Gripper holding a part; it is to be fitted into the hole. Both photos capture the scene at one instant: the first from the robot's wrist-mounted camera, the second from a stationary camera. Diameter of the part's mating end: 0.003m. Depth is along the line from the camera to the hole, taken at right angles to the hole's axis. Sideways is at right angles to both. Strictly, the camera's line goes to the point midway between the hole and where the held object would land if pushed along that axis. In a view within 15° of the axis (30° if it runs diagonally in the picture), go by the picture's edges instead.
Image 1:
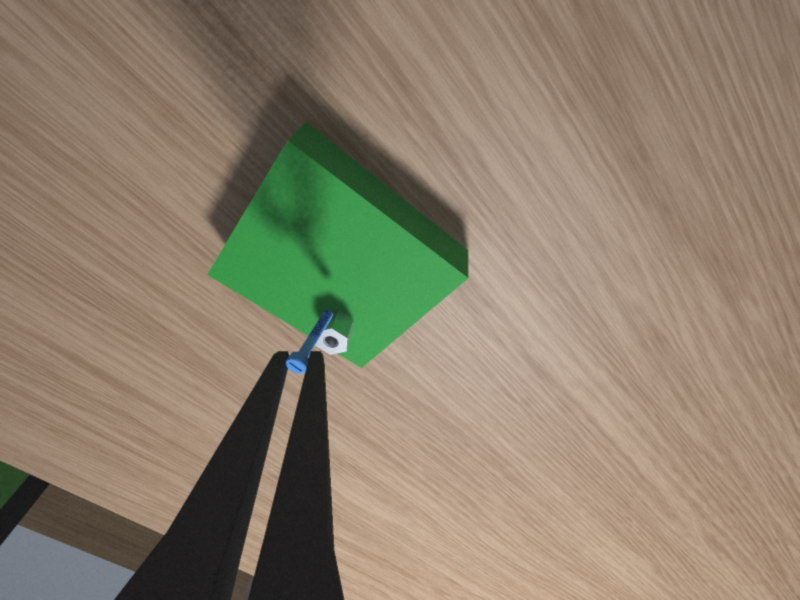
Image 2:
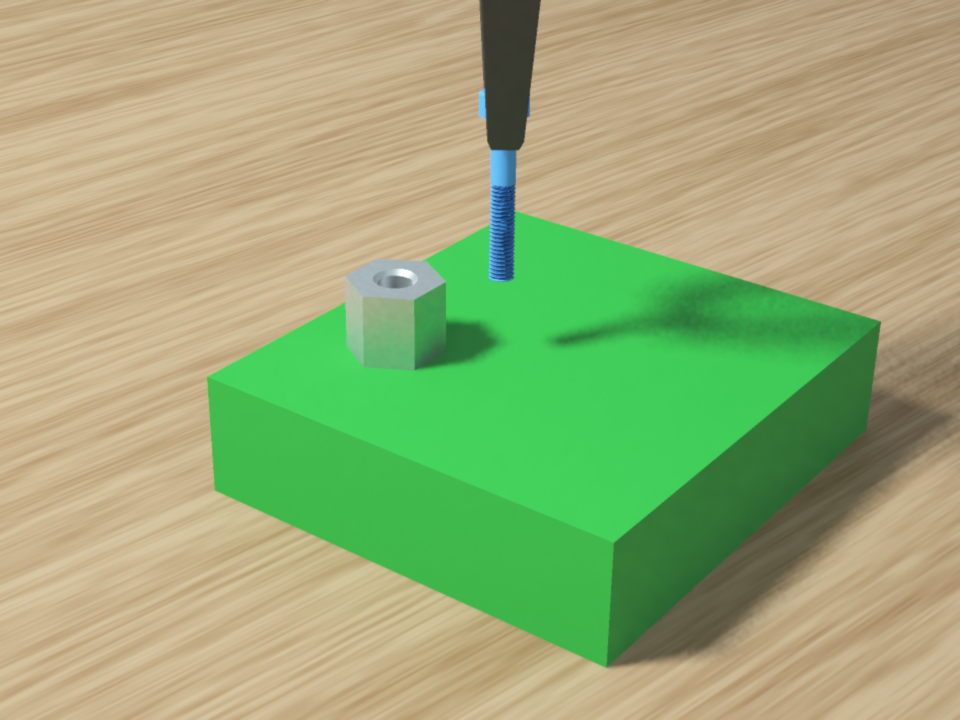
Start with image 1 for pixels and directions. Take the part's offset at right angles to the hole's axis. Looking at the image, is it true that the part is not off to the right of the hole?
Yes
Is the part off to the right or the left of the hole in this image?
The left
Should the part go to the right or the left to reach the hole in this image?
The right
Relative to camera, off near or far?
Near
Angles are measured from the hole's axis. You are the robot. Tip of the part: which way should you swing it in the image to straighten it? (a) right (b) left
b
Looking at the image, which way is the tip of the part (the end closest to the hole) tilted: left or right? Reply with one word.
right
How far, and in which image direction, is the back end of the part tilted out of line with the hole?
8° to the left
